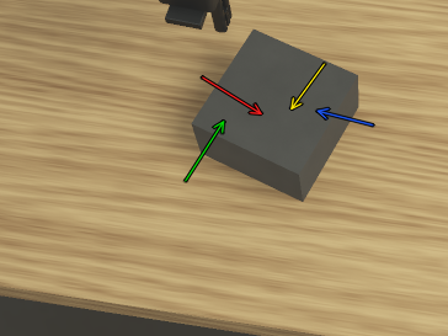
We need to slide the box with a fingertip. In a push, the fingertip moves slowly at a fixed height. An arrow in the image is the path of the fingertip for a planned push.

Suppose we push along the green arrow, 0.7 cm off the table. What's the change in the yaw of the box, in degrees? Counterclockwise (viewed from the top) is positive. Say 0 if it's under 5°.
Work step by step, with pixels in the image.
The push goes from (185, 180) to (223, 121).
In the image, it goes mostly up.
The center of mass is at (278, 114). Projected to the push's height, it's at (279, 125).
The push's line passes left of the center of mass.
Pushing up, left of the center of mass, turns it clockwise.
Answer: -23
